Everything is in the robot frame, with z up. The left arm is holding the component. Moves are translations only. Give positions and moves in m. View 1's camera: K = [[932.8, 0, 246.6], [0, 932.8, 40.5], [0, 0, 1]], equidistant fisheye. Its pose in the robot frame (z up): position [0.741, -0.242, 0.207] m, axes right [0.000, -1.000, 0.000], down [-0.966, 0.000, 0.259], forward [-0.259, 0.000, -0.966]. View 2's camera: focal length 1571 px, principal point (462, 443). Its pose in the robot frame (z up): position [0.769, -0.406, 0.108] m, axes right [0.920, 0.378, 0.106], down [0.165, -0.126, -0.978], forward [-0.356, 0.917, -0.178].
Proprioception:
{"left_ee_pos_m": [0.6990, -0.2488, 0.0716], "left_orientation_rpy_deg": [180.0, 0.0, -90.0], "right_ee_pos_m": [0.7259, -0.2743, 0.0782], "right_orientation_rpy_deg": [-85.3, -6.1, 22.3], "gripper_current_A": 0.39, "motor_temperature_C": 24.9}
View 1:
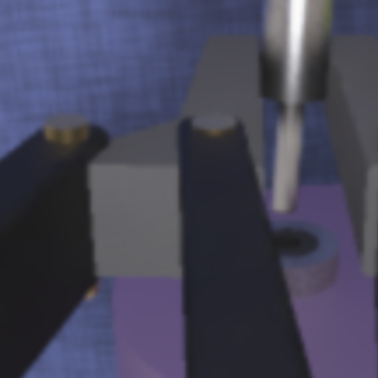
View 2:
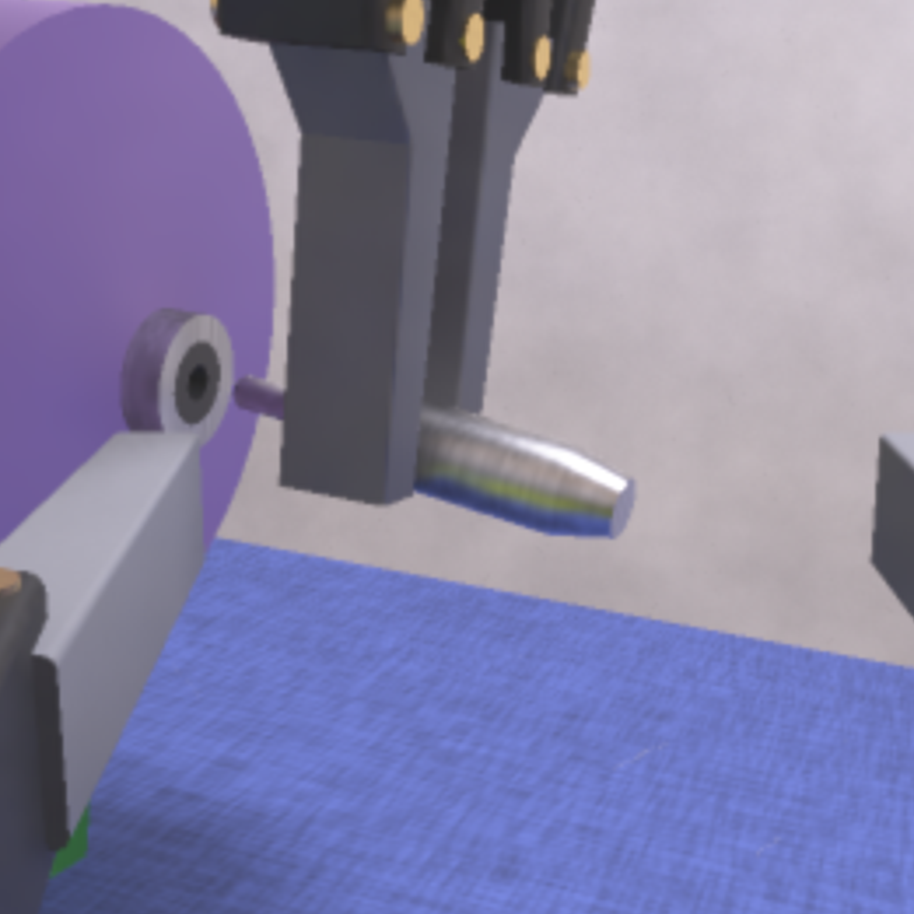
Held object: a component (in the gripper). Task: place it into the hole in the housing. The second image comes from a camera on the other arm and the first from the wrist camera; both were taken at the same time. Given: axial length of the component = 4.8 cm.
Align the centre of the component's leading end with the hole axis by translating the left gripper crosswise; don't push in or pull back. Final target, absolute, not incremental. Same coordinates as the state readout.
[0.6990, -0.2493, 0.0716]
